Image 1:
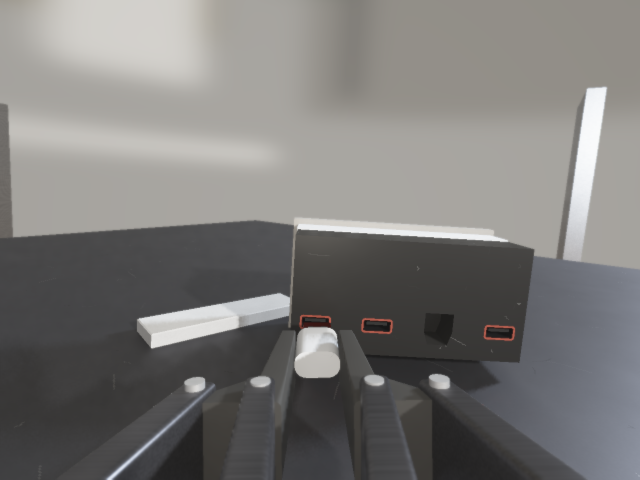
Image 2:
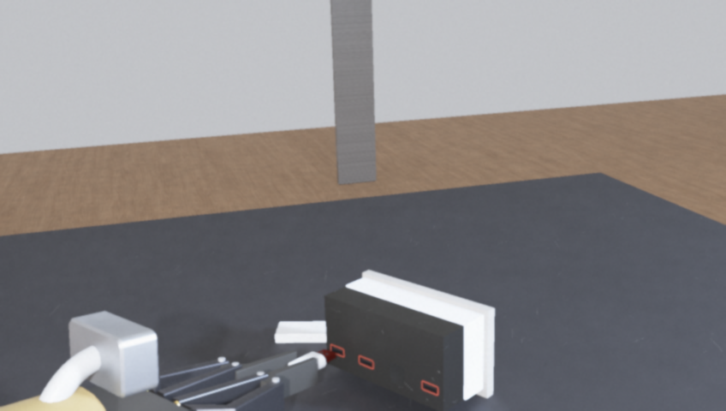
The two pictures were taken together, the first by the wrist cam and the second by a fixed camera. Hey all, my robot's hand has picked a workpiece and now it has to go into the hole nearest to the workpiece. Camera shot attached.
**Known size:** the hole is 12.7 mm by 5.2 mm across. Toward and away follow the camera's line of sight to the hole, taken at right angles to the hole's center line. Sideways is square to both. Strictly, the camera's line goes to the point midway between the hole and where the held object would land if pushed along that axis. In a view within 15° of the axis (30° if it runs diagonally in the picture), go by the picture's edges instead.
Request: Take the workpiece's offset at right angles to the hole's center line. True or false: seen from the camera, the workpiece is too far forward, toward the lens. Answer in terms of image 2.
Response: True
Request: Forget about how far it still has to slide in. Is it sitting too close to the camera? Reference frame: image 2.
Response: Yes
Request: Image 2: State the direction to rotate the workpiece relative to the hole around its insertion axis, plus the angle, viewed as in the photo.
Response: clockwise, 4°
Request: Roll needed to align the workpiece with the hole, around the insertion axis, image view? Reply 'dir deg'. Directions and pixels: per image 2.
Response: cw 4
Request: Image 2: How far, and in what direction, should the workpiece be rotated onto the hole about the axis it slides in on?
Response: 4 degrees clockwise
